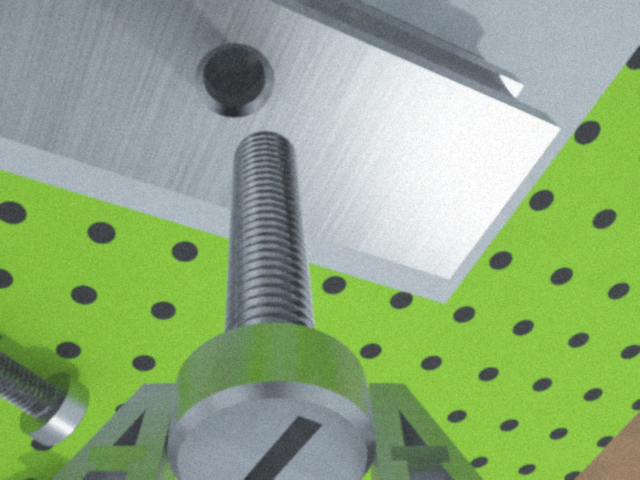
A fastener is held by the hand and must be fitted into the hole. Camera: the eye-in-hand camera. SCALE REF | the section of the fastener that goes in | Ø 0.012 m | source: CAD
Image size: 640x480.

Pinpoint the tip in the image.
(265, 158)
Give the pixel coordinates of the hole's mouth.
(234, 81)
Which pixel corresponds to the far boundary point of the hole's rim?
(239, 110)
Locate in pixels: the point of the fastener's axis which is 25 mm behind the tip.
(267, 237)
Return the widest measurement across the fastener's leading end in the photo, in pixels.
63
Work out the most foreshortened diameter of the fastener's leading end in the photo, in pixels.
55
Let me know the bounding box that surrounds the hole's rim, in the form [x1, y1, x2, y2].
[203, 51, 266, 110]
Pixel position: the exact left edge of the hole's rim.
(203, 85)
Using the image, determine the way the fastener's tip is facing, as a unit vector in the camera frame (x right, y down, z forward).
[-0.06, -0.59, 0.81]
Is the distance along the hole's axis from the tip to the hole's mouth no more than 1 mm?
no
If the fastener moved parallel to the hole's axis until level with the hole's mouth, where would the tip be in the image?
(258, 113)
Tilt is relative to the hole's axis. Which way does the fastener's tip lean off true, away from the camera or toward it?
Away
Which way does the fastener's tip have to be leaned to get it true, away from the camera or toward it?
Toward
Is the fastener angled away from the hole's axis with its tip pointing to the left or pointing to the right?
right
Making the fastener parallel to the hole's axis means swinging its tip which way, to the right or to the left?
left
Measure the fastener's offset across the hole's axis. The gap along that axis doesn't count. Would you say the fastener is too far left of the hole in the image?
No
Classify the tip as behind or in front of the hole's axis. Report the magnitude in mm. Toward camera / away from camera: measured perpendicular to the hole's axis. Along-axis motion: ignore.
7 mm behind
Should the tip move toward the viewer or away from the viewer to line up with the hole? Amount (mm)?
7 mm toward
